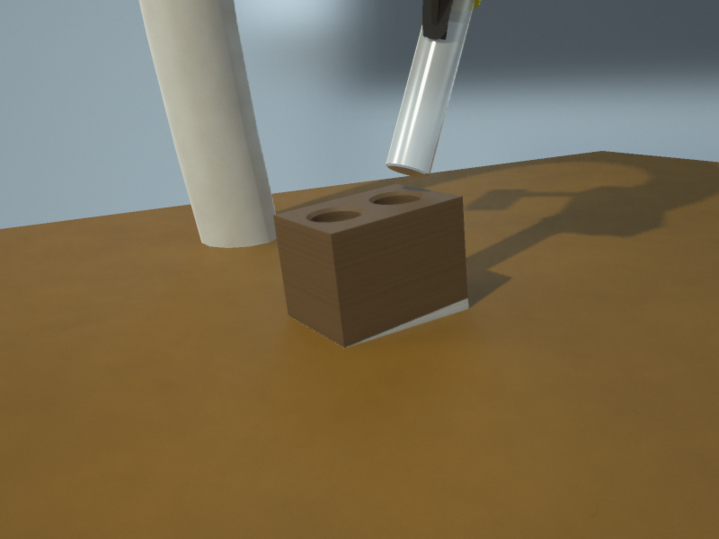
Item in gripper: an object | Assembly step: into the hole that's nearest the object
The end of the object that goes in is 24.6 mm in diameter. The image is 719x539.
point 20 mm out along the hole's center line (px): (393, 160)
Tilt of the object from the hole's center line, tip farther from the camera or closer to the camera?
closer
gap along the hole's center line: 12.1 mm
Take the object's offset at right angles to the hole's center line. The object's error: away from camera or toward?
Away from the camera.
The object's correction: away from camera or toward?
Toward the camera.
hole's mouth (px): (396, 197)
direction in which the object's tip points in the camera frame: [-0.25, 0.97, -0.01]
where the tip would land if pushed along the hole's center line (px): (408, 193)
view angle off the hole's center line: 77 degrees
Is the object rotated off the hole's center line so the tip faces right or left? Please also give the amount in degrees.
left, 19 degrees
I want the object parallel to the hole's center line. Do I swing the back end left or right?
left
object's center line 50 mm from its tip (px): (430, 83)
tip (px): (407, 171)
